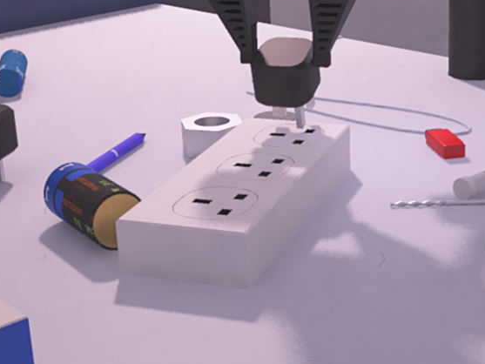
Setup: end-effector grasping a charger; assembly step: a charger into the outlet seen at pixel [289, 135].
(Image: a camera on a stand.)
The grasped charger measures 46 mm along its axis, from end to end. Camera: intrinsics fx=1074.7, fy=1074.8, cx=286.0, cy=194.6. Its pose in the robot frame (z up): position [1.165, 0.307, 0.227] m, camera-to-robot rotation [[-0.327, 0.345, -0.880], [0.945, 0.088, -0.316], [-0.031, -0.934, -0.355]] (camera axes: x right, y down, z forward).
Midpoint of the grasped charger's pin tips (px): (291, 115)
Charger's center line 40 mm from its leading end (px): (284, 59)
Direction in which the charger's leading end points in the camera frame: [0.11, 0.80, 0.59]
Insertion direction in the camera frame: [0.03, 0.93, 0.35]
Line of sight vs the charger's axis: 58°
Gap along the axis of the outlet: 6.2 mm
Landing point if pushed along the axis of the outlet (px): (291, 125)
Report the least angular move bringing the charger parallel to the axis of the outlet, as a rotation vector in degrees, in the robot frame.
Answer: [1, -16, 0]
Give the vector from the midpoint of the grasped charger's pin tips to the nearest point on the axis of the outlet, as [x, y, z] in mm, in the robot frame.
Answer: [19.8, 4.9, 0.0]
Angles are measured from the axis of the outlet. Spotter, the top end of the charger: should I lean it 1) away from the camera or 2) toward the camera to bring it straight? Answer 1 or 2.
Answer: 1
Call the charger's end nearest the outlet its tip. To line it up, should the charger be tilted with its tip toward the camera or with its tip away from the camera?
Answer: Tilt it 15° with its tip toward the camera.
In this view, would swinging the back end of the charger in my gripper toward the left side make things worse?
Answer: Yes
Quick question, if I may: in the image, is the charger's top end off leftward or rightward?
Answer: It is off 5° leftward.
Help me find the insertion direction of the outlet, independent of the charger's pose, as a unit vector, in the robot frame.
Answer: [0.00, 0.00, -1.00]
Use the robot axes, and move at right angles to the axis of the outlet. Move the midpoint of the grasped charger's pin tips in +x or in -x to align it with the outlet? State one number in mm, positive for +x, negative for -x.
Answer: 19.8
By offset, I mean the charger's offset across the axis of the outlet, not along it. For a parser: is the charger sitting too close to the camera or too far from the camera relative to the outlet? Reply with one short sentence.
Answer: It is too far from the camera.
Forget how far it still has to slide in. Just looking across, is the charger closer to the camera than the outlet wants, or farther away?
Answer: farther away
